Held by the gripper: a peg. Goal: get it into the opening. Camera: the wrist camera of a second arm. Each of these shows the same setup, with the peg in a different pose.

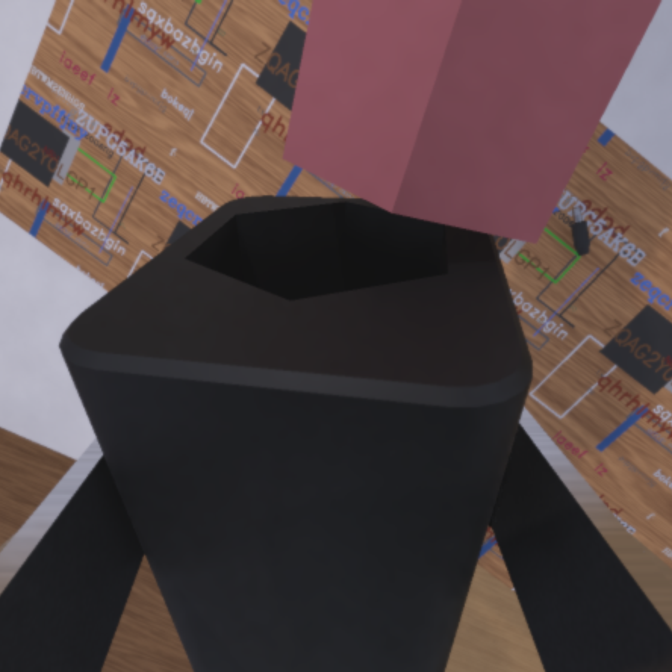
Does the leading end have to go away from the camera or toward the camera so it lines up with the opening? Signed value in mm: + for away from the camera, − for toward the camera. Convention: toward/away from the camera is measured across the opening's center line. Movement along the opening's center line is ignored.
-5.6
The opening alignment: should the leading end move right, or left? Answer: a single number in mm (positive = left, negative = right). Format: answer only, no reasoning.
12.7
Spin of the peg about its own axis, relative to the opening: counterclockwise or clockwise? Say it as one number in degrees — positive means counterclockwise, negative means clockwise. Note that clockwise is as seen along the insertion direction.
-7
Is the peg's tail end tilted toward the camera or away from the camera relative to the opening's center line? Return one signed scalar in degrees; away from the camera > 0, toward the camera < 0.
4
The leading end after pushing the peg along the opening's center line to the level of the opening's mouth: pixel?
[411, 227]
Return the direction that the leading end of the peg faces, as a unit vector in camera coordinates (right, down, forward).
[-0.25, 0.81, 0.52]
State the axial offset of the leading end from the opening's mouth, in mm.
5.5 mm

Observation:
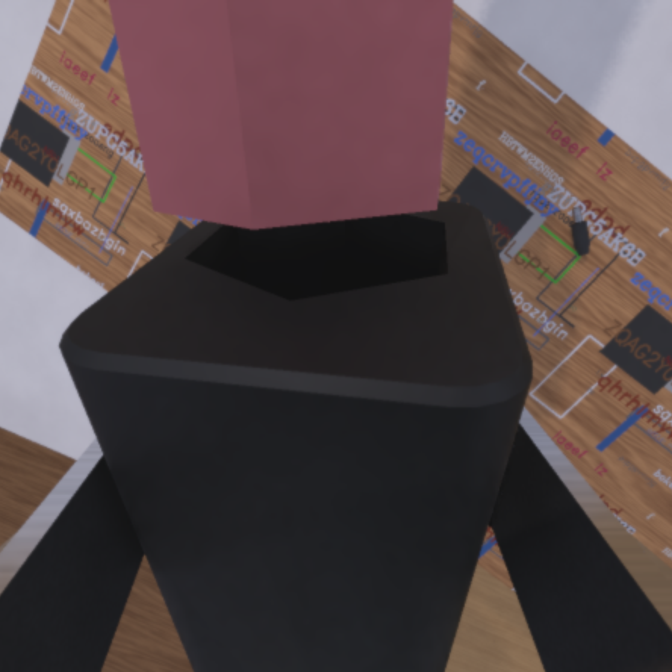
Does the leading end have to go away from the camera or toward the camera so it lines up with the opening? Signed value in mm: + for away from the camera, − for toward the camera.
1.7
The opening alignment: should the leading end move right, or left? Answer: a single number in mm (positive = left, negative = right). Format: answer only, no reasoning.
-2.2
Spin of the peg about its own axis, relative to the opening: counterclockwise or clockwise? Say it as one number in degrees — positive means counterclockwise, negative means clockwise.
-2
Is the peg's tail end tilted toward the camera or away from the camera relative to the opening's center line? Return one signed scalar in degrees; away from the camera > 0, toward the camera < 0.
6
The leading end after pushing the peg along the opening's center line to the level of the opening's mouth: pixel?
[309, 243]
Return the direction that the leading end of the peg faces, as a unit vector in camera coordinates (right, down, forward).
[0.05, 0.88, 0.48]
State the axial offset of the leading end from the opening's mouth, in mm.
6.4 mm
